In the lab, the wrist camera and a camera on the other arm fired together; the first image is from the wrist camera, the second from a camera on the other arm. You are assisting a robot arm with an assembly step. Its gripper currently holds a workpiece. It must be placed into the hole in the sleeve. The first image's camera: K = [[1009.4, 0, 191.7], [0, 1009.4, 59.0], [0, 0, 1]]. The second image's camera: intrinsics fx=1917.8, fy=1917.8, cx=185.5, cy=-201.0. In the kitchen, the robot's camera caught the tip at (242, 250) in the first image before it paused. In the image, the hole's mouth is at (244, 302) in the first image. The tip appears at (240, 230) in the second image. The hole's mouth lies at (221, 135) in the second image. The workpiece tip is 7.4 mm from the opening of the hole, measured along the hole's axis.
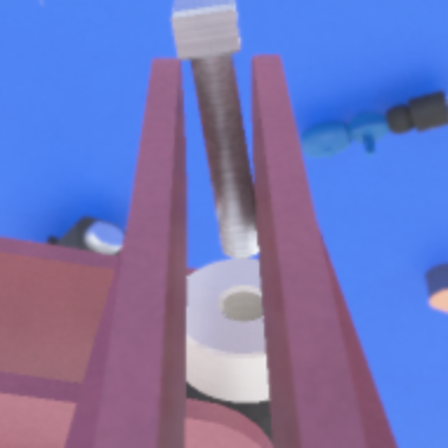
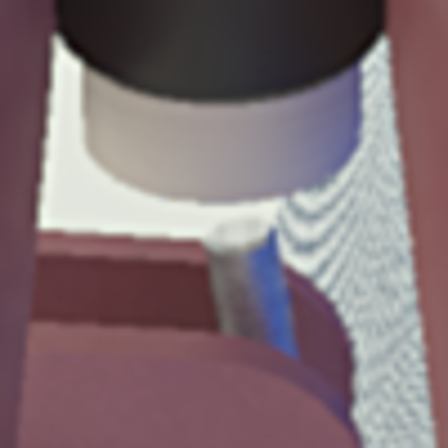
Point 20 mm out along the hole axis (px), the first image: (241, 169)
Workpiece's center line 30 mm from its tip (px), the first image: (205, 20)
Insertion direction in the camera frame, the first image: [0.04, 0.89, 0.45]
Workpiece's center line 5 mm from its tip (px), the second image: (251, 297)
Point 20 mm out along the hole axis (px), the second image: (224, 385)
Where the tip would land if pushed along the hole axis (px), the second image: (239, 135)
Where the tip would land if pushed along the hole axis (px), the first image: (243, 296)

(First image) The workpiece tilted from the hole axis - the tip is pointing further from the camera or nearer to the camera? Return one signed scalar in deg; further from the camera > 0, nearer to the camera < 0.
-9

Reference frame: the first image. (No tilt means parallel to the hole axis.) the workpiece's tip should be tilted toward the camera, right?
no

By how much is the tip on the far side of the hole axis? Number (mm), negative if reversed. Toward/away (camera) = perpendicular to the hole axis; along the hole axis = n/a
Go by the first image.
1.2

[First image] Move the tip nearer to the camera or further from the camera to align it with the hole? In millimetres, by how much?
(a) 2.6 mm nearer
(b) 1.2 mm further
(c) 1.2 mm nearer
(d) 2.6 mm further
c

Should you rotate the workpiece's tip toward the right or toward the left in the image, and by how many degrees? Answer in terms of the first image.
Toward the left, 7°
